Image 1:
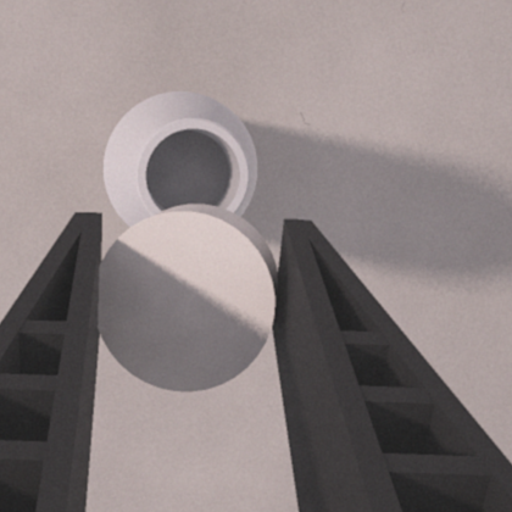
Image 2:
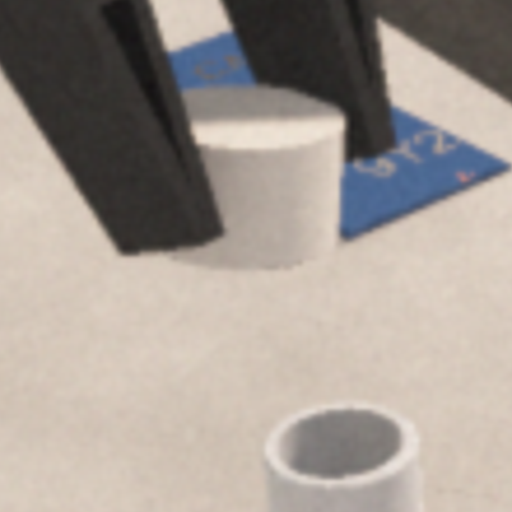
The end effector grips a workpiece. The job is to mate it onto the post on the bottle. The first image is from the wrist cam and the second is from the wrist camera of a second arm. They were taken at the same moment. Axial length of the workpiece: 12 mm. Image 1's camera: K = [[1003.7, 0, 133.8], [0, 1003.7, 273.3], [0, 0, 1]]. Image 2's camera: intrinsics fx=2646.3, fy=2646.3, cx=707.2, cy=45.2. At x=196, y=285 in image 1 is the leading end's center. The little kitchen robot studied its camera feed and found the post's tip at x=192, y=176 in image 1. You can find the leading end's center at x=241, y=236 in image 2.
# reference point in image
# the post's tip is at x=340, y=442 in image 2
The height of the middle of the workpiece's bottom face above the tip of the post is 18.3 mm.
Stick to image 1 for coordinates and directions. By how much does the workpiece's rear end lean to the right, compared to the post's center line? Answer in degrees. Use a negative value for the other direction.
-9.8

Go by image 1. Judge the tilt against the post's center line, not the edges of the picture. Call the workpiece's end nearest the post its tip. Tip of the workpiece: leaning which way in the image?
Right

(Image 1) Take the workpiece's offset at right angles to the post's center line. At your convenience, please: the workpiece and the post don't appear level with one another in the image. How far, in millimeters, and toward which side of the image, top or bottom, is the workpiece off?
Toward the bottom, 11.5 mm

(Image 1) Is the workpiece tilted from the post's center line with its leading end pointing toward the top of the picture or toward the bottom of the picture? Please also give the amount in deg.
0.3 degrees up

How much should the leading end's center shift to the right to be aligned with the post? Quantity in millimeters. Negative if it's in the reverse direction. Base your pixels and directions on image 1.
+0.4
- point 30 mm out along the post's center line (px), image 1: x=208, y=184
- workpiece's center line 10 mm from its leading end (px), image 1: x=185, y=299
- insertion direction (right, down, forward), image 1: [0.01, -0.12, 0.99]
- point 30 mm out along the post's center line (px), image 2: x=316, y=159
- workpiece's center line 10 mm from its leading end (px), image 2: x=245, y=135
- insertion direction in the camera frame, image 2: [0.01, 0.91, 0.42]
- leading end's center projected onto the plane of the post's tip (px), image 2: x=257, y=401
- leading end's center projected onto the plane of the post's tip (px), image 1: x=188, y=266

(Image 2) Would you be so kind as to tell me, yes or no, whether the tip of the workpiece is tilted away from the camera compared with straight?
No

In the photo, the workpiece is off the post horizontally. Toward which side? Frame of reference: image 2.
The left side

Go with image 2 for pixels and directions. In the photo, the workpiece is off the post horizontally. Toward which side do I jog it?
The right side
